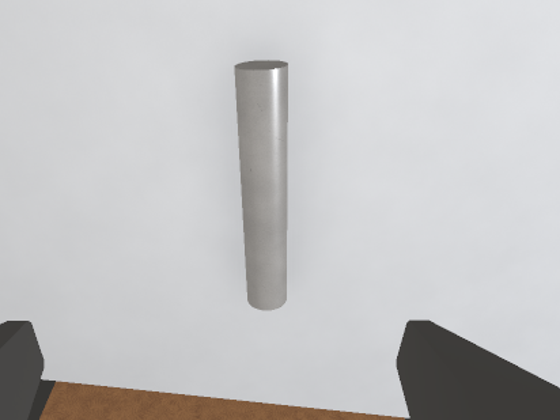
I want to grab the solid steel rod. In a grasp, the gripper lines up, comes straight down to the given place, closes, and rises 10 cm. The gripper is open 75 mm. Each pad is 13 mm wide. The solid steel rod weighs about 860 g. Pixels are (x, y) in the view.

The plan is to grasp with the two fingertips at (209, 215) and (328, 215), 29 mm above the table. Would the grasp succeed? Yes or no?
No
